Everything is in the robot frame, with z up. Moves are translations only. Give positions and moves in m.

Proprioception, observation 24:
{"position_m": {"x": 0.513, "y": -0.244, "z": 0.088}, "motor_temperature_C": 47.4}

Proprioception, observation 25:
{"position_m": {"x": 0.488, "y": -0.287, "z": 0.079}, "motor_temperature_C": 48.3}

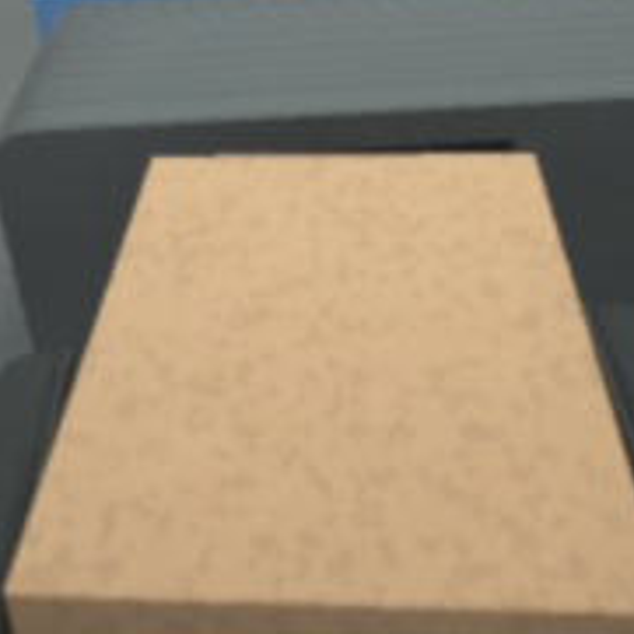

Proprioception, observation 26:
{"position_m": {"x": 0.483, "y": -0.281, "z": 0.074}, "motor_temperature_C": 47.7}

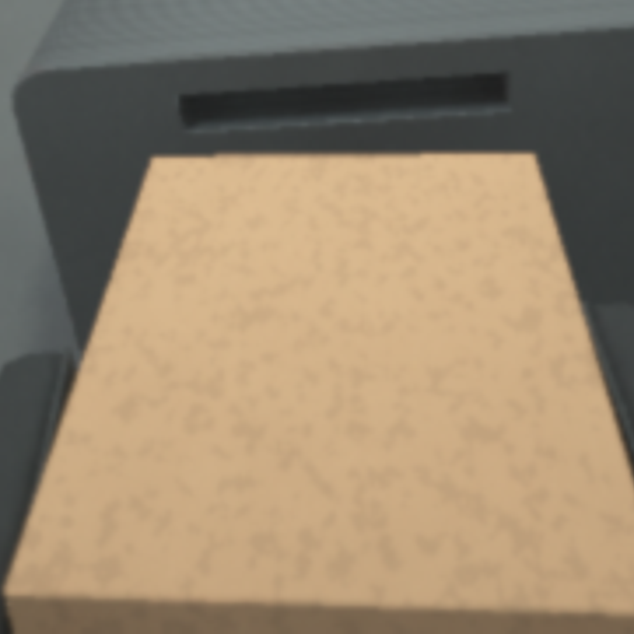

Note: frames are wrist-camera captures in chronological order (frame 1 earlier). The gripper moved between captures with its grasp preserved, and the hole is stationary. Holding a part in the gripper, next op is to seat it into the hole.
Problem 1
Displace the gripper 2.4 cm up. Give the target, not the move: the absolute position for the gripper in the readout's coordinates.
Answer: {"x": 0.483, "y": -0.281, "z": 0.098}
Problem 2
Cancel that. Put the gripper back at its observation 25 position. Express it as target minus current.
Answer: {"x": 0.005, "y": -0.006, "z": 0.005}
